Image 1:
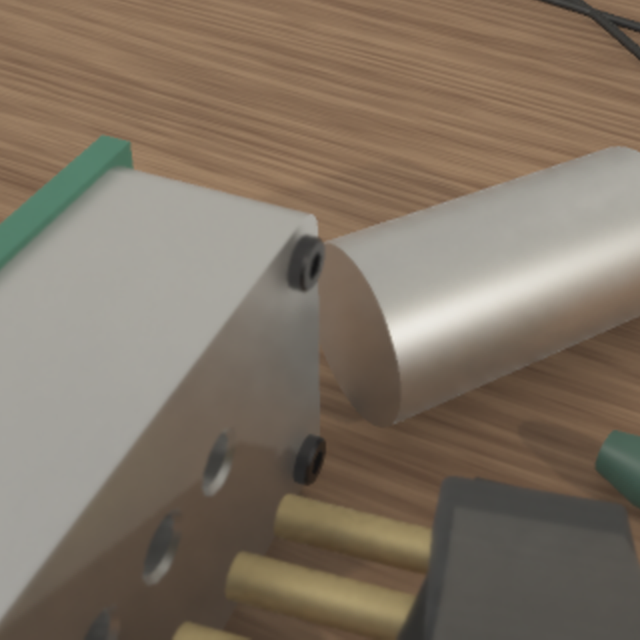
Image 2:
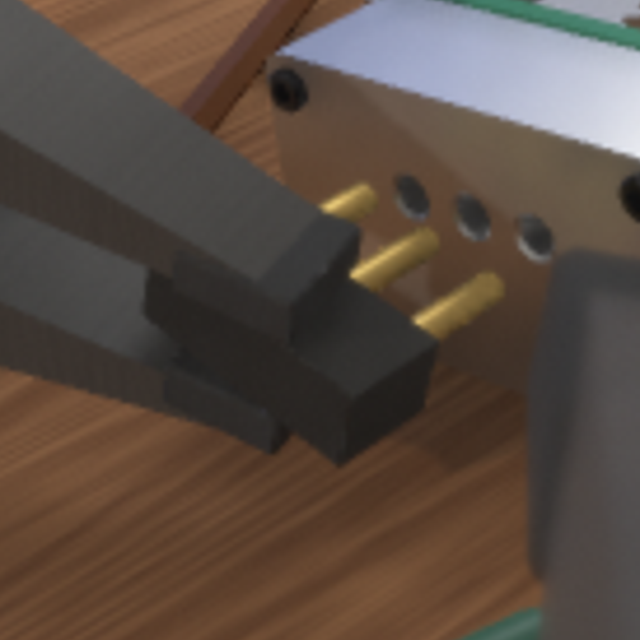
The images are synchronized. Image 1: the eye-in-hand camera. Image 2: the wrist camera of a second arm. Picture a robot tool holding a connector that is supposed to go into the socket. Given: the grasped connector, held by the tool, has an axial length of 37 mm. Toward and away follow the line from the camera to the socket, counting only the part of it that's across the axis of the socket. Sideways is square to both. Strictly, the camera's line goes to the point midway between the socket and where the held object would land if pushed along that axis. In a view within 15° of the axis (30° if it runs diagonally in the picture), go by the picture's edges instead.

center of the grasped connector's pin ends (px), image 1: (235, 575)
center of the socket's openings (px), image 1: (163, 546)
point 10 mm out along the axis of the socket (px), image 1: (251, 575)
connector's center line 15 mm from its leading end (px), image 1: (375, 612)
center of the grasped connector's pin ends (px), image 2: (427, 241)
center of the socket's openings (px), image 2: (470, 217)
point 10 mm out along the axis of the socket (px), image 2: (423, 246)
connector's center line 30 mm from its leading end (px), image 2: (278, 332)
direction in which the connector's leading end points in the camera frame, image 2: [0.62, -0.37, 0.69]
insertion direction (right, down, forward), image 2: [0.65, -0.39, 0.65]
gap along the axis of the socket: 8.5 mm
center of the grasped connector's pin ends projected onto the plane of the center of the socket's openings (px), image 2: (467, 216)
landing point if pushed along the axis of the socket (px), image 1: (160, 551)
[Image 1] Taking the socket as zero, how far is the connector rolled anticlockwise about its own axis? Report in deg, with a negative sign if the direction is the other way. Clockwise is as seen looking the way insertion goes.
-20
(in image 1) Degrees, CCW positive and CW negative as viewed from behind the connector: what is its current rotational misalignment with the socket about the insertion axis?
-20°
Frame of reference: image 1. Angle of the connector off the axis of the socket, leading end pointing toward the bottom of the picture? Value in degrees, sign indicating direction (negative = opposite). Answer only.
3
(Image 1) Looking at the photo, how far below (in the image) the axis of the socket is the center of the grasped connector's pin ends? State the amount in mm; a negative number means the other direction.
0.5
